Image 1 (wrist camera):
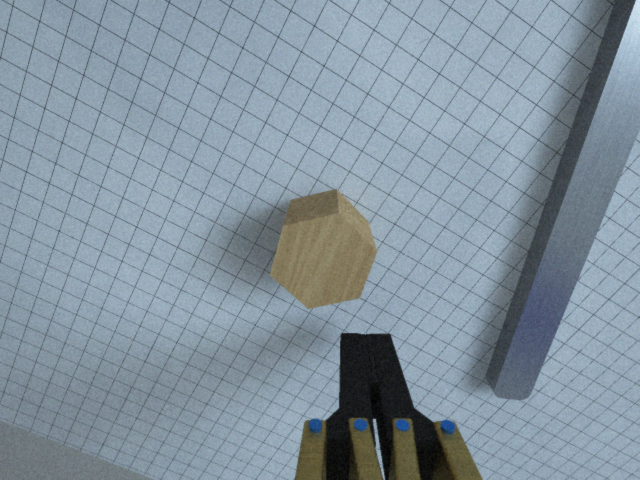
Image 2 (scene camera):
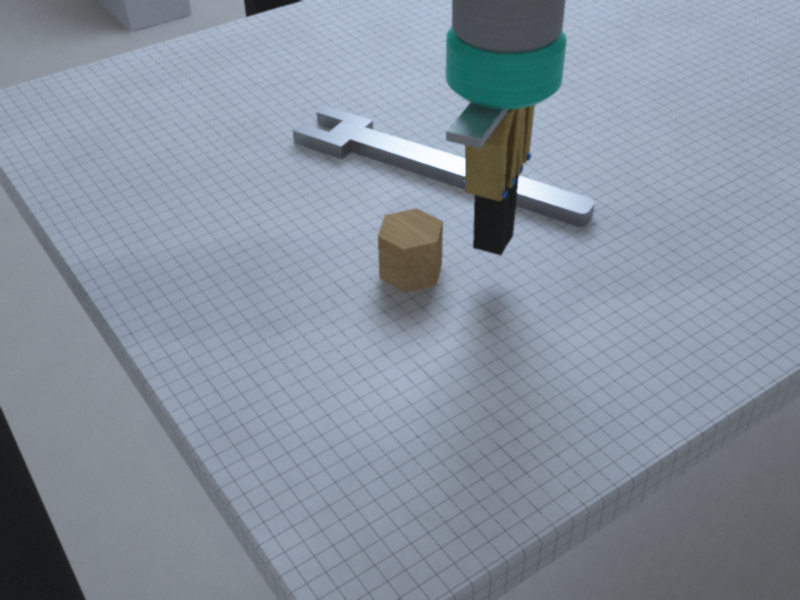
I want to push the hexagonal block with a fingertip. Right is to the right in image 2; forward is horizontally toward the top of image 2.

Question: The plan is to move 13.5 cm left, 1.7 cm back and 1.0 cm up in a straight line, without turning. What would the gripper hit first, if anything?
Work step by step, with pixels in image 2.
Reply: Path of the gripper's tip: (493, 241) to (283, 248)
Height above the table: 2.7 cm to 3.7 cm
After 2.4 cm, a finger hits the hexagonal block at (437, 239).
Answer: The hexagonal block
